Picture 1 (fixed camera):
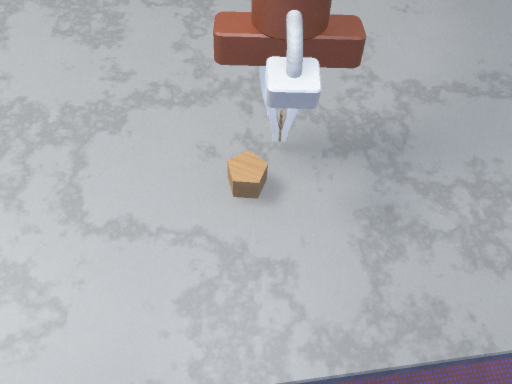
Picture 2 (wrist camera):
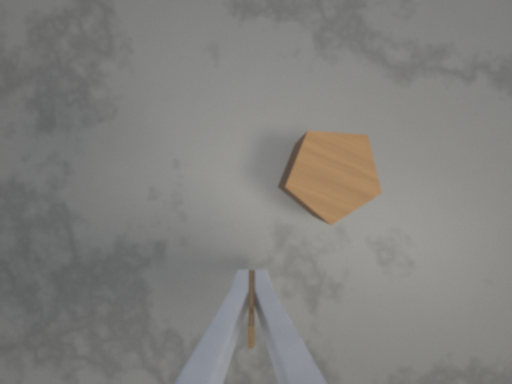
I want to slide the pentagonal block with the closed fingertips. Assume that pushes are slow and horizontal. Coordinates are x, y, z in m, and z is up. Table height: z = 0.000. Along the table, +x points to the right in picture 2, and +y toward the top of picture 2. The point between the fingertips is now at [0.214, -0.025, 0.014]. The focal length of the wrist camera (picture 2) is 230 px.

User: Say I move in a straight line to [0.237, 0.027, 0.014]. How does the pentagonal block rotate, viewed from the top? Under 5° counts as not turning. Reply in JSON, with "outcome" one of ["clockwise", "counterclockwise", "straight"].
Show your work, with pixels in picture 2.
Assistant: The push goes from [251, 277] to [294, 182].
In picture 2, it goes mostly up.
The center of mass is at [324, 175].
The push's line passes left of the center of mass.
Pushing up, left of the center of mass, turns it clockwise.
Answer: {"outcome": "clockwise"}
